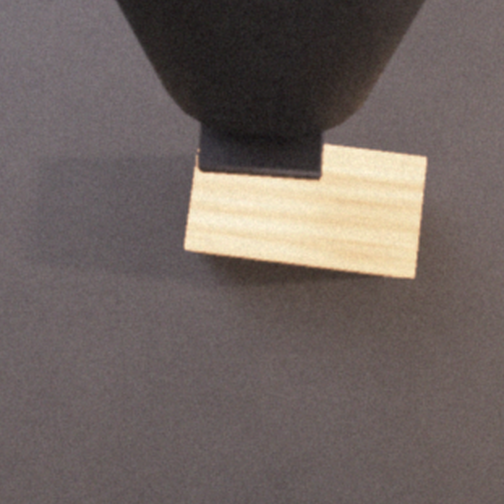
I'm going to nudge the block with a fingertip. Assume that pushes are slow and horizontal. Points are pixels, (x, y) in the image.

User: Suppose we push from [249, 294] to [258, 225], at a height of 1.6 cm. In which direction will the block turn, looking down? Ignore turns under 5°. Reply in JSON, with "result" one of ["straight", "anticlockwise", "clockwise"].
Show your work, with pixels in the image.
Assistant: In the image, it goes mostly up.
The center of mass is at [302, 209].
The push's line passes left of the center of mass.
Pushing up, left of the center of mass, turns it clockwise.
Answer: {"result": "clockwise"}
